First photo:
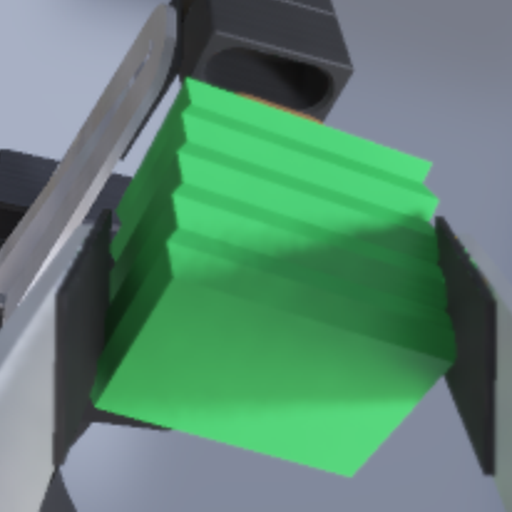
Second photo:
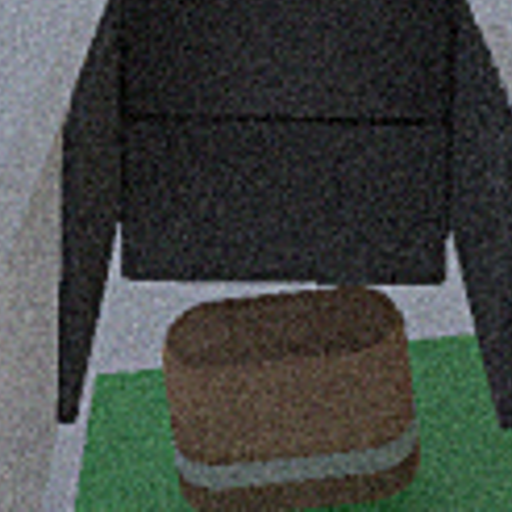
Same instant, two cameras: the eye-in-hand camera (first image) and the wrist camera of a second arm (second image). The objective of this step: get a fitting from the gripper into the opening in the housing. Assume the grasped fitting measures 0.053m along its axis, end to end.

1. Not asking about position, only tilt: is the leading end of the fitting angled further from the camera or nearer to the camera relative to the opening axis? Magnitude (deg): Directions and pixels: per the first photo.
further, 2 deg
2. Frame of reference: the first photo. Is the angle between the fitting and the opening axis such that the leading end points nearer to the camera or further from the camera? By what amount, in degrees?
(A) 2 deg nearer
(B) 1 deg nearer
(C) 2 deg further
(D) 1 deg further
C
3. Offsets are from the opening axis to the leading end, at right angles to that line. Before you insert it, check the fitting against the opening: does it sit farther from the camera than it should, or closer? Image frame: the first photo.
Farther
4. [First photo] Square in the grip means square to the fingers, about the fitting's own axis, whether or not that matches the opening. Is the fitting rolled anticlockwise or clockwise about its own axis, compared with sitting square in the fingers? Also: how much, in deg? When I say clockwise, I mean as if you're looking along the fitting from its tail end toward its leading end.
clockwise, 23 deg
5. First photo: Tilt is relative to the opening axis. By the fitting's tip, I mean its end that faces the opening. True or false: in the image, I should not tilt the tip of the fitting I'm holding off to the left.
False
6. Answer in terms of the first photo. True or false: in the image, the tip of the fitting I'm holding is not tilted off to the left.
True
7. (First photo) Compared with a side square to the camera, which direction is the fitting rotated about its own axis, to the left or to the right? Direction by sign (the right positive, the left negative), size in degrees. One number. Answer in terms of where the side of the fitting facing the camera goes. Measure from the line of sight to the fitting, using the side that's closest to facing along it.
24
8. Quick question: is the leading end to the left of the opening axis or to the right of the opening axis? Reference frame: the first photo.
left
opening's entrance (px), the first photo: [268, 83]
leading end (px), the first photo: [270, 124]
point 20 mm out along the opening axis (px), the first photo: [283, 157]
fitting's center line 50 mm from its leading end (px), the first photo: [269, 364]
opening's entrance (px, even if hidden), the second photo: [283, 227]
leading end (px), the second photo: [281, 325]
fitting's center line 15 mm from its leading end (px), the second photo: [298, 459]
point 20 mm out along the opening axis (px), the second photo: [279, 402]
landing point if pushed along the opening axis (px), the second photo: [283, 243]
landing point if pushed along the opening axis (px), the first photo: [263, 91]
